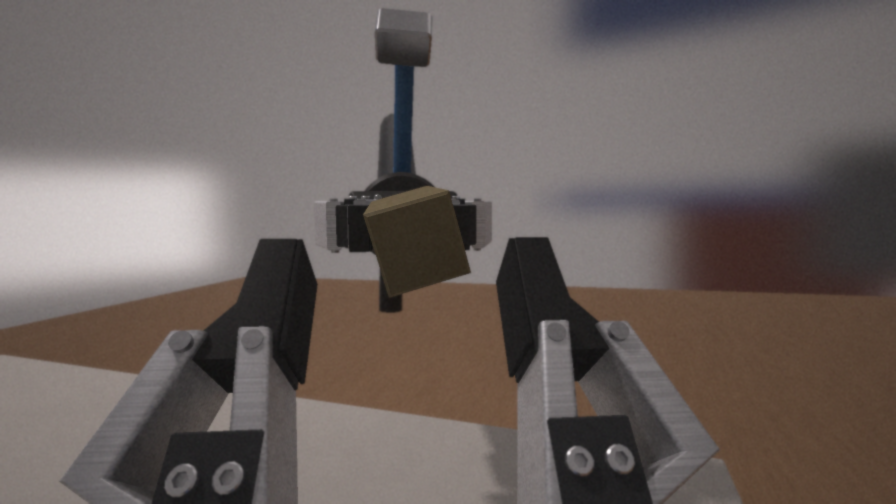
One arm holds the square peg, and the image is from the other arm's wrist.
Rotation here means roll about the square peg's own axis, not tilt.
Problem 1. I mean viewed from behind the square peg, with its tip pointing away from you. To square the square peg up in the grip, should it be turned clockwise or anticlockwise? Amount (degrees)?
anticlockwise, 16°

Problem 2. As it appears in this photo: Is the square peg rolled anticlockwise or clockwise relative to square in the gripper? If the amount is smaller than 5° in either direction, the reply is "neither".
anticlockwise
